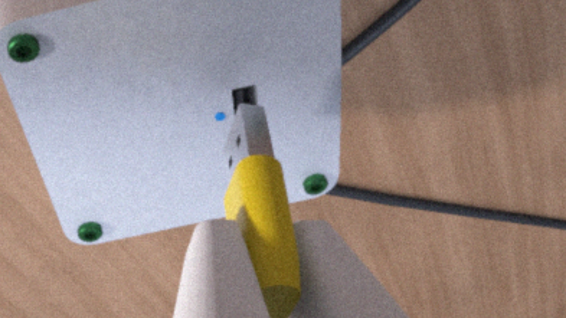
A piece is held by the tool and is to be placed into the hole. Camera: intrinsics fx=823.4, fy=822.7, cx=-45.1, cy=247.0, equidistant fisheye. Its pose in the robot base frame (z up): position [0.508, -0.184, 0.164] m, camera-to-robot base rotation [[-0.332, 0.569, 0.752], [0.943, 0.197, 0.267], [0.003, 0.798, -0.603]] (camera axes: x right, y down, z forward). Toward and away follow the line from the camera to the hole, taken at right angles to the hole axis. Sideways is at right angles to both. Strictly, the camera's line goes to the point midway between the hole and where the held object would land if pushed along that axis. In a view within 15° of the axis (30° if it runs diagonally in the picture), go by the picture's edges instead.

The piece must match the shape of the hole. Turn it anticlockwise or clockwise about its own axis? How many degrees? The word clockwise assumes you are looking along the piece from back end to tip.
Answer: anticlockwise, 19.2 deg
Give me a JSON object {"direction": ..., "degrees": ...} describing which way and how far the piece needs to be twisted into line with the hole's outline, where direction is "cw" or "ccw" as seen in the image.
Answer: {"direction": "ccw", "degrees": 19.2}
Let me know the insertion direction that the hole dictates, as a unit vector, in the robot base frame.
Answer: [0.00, 0.00, -1.00]
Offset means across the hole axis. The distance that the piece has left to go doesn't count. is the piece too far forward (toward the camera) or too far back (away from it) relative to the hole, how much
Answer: too far forward, 8.5 mm
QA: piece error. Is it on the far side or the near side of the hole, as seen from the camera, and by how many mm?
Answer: Near side, 8.5 mm
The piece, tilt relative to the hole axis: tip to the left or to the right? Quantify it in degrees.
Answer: right, 5.8 deg
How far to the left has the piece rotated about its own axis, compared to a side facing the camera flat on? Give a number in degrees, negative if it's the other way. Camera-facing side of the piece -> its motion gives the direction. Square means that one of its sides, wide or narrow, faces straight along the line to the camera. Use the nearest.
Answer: -22.1
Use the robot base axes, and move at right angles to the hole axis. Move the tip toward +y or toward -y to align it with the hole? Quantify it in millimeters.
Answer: +y, 7.4 mm
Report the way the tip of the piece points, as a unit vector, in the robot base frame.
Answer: [-0.06, 0.09, -0.99]
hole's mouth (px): (246,110)
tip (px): (242,128)
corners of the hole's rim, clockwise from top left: (231,89), (256,84), (260,129), (236,134)
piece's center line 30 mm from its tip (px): (265,273)
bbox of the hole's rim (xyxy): [231, 84, 260, 134]
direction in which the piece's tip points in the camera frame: [0.10, -0.81, 0.58]
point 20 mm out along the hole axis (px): (272,190)
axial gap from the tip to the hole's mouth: 11.9 mm
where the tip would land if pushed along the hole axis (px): (227,82)
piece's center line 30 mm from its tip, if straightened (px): (286,271)
